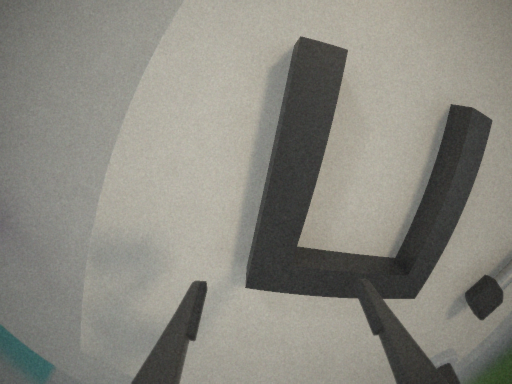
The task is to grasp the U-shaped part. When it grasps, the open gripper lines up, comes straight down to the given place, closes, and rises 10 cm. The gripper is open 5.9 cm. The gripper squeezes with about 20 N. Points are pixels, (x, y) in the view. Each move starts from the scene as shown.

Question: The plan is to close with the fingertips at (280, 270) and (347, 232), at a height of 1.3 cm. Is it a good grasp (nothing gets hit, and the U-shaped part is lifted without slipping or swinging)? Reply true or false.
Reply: false

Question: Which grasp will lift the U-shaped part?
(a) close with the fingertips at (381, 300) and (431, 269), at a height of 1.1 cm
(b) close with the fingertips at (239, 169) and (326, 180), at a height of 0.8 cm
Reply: (b)

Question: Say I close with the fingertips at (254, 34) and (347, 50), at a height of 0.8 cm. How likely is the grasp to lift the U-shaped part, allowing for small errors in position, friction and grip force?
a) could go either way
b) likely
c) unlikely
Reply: c
